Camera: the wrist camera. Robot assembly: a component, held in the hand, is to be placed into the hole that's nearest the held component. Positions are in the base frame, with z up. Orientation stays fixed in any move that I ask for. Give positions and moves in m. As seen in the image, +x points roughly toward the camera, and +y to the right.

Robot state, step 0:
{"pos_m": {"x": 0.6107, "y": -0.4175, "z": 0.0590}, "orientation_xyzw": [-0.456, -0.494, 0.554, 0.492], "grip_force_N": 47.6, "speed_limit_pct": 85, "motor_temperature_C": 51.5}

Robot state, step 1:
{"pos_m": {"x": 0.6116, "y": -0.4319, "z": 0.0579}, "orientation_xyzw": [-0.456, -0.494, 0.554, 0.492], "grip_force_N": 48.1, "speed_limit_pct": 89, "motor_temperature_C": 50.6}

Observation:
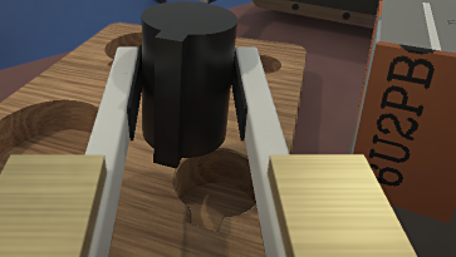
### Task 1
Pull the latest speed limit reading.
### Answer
89%
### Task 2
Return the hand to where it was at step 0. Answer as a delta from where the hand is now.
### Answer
{"x": -0.0009, "y": 0.0144, "z": 0.0011}
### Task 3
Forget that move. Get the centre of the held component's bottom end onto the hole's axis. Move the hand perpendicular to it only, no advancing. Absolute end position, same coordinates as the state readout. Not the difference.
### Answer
{"x": 0.6123, "y": -0.4214, "z": 0.0579}
